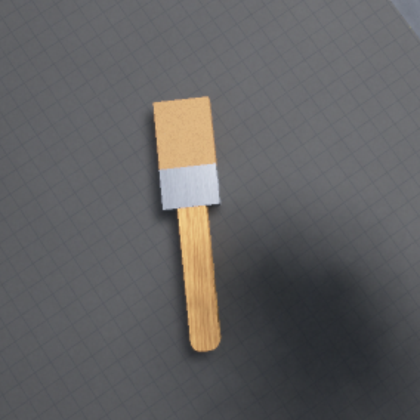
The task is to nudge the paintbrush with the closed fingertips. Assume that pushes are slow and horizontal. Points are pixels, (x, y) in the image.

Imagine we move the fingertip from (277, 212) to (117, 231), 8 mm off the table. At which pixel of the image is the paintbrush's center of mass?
(192, 205)

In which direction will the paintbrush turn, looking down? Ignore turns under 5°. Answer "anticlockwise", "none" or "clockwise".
clockwise
